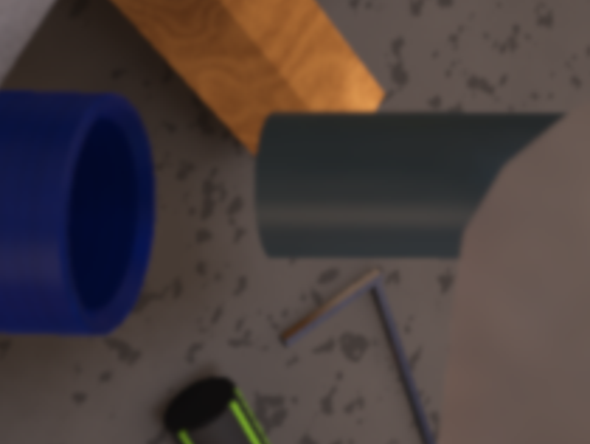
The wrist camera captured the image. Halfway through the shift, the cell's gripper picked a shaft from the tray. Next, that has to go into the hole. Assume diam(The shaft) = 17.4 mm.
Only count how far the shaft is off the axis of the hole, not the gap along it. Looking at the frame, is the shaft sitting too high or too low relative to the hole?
Too high
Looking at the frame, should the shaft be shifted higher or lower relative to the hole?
Lower
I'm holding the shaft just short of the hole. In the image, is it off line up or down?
up
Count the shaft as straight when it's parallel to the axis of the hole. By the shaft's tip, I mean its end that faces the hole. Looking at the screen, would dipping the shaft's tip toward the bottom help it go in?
No
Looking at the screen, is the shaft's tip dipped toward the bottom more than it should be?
Yes
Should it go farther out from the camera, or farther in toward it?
Farther in toward the camera, 4.9 mm.
